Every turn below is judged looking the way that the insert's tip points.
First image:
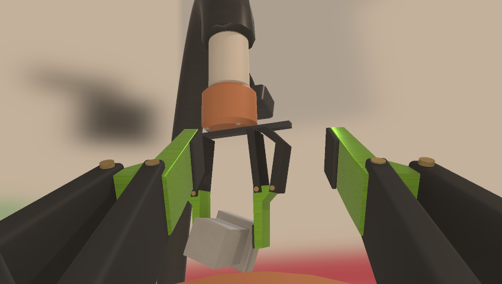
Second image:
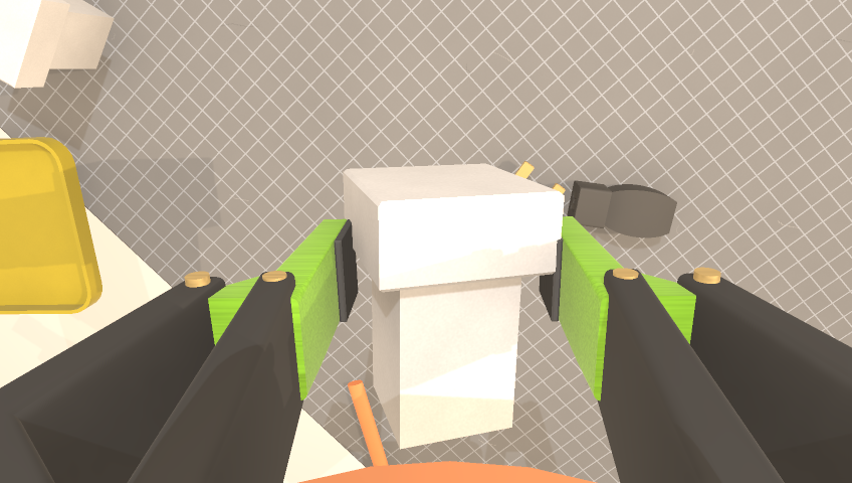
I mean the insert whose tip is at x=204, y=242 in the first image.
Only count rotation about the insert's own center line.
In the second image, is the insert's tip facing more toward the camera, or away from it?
Away
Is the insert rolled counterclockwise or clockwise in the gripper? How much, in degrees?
Counterclockwise, 20°
